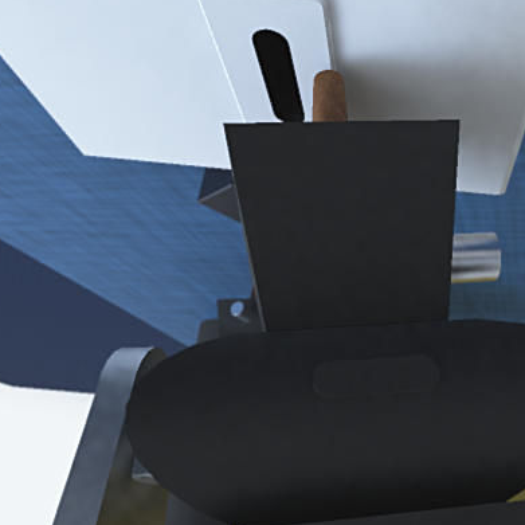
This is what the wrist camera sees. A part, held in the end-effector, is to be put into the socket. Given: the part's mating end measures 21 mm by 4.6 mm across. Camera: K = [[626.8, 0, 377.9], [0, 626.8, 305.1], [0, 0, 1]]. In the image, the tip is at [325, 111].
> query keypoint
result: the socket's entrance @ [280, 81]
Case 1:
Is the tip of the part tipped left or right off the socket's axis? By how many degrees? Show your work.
Tip at [325, 111]
50 mm back along its center line: [353, 420]
If it were straight, that would be at [270, 419]
The difference has a component of 81.0 px right
At about 7.33 px/mm, that's 81.0 / 7.33 = 11.1 mm
Its back end leans asin(11.1 / 50) = 13° that way, so its tip points left
Answer: left, 13°

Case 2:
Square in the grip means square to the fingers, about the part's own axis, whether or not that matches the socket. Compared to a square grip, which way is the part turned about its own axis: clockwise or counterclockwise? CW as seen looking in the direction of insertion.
clockwise

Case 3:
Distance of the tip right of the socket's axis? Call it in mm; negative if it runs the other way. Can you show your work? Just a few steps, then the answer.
Tip at [325, 111], socket at [280, 81]
Gap along the axis ≈ 0.8 mm
Pushed straight in, it lands at [326, 107]
Its miss has a component of 50.2 px right
Scale that way ≈ 6.41 px/mm
Offset = 50.2 / 6.41 = 7.8 mm
Answer: 7.8

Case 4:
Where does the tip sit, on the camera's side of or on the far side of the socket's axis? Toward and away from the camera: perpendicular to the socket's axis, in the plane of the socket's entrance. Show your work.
Tip at [325, 111], socket at [280, 81]
Gap along the axis ≈ 0.8 mm
Pushed straight in, it lands at [326, 107]
Its miss has a component of 14.0 px away from the camera
Scale that way ≈ 3.89 px/mm
Offset = 14.0 / 3.89 = 3.6 mm
Answer: far side

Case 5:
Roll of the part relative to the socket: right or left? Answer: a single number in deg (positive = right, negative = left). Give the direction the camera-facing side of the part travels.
8

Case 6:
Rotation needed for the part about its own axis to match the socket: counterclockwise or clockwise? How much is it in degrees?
counterclockwise, 8°

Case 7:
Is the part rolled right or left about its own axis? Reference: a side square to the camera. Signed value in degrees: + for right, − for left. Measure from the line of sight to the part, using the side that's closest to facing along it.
6
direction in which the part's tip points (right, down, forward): [-0.10, -0.94, 0.32]
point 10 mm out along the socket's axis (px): [269, 136]
